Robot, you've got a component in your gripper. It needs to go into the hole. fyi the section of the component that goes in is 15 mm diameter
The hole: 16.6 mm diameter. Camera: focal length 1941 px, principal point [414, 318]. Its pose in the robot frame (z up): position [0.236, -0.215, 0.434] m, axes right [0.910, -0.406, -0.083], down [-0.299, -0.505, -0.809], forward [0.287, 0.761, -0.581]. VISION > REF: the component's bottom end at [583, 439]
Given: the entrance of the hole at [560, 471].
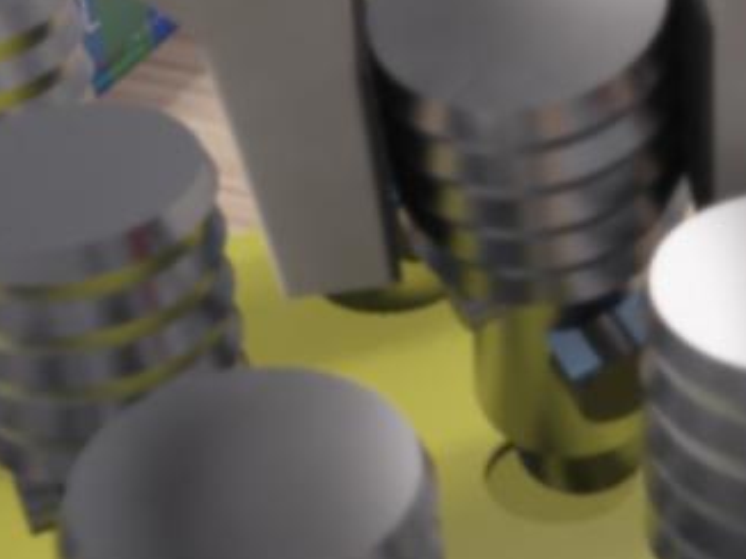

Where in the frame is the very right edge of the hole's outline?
[635, 468]
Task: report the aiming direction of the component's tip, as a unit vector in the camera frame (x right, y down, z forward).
[0.15, 0.59, 0.80]
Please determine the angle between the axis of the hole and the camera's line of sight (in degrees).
50
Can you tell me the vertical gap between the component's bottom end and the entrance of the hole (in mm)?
4.2
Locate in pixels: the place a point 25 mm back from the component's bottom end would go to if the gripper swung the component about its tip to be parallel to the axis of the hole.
[575, 248]
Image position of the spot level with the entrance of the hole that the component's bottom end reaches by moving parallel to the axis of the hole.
[584, 468]
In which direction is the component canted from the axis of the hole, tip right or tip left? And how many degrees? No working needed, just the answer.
4 degrees right
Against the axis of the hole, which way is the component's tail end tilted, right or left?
Left
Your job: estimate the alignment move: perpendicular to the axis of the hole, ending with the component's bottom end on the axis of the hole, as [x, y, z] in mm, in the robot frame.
[-2.6, 0.9, 0.0]
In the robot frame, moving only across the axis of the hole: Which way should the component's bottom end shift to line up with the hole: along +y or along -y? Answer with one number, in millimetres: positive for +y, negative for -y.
0.9
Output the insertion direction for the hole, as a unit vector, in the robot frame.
[0.00, 0.00, -1.00]
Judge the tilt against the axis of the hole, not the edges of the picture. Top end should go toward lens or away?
away
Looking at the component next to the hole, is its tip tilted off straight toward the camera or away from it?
Its tip is tilted off away from the camera.
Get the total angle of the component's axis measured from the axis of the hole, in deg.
18
